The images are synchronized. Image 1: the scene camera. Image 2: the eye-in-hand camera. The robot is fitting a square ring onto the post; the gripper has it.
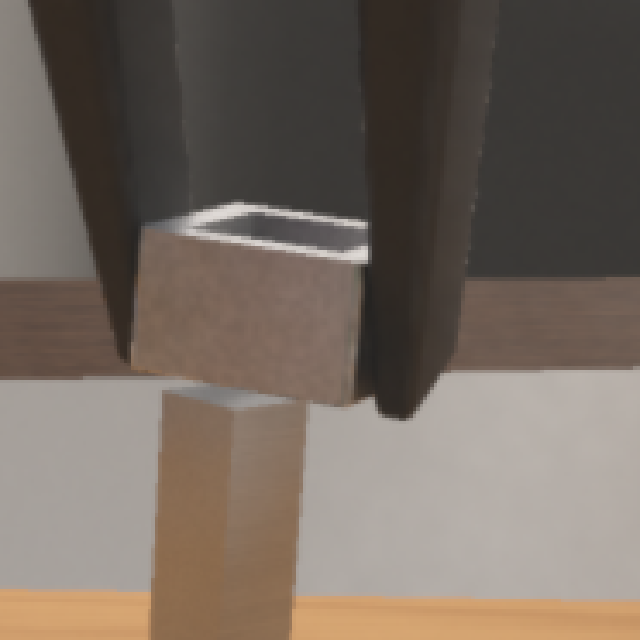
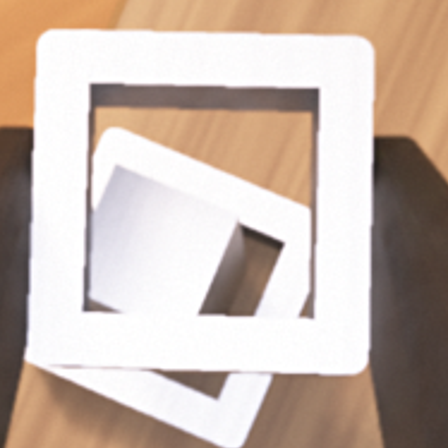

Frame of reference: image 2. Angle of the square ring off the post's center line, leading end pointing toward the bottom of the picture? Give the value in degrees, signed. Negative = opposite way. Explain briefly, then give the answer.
Leading end at (200, 217)
10 mm back along its center line: (201, 203)
If it were straight, that would be at (195, 201)
The difference has a component of 2.1 px toward the bottom of the picture
At about 15.38 px/mm, that's 2.1 / 15.38 = 0.1 mm
Its back end leans asin(0.1 / 10) = 1° that way, so its leading end points toward the top of the picture
=> -1

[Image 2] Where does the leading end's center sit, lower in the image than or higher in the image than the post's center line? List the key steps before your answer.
Leading end at (200, 217), post at (149, 249)
Gap along the axis ≈ 2.5 mm
Pushed straight on, it lands at (201, 221)
Its miss has a component of 28.2 px toward the top of the picture
Scale that way ≈ 14.24 px/mm
Offset = 28.2 / 14.24 = 2.0 mm
=> higher

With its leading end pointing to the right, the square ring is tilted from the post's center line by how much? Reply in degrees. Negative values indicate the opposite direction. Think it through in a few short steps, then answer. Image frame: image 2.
Leading end at (200, 217)
10 mm back along its center line: (201, 203)
If it were straight, that would be at (195, 201)
The difference has a component of 5.4 px to the right
At about 15.49 px/mm, that's 5.4 / 15.49 = 0.3 mm
Its back end leans asin(0.3 / 10) = 2° that way, so its leading end points to the left
=> -2

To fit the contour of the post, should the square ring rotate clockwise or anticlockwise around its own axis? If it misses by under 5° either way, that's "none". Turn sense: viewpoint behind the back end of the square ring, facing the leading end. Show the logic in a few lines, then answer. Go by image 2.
Across its leading end, its midline runs from (46, 213) to (356, 221)
Matched to the post, that would run from (59, 156) to (343, 279)
So it's rolled about 22° anticlockwise
=> clockwise

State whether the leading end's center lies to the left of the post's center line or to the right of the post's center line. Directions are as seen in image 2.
right

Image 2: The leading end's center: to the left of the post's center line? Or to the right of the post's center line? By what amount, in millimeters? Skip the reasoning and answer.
right, 3.7 mm

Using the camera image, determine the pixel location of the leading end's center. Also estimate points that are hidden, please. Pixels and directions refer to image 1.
(282, 369)

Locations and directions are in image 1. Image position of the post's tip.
(235, 394)

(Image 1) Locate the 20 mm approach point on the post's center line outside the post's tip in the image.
(249, 173)

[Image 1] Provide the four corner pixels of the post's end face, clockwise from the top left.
(162, 390), (237, 380), (308, 399), (233, 409)

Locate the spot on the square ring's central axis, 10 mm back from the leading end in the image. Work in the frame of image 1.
(293, 260)

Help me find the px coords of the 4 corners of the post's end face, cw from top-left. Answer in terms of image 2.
(114, 161), (238, 214), (184, 338), (60, 284)

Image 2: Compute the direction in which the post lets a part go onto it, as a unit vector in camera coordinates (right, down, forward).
[0.09, 0.11, 0.99]

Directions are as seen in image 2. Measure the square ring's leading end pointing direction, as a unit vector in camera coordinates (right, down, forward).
[0.05, 0.10, 0.99]

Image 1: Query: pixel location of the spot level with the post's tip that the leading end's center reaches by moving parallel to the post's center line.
(280, 396)

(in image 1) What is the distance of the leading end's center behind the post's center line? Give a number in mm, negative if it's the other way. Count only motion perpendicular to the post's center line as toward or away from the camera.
0.5

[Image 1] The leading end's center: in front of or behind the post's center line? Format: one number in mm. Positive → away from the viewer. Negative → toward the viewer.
0.5
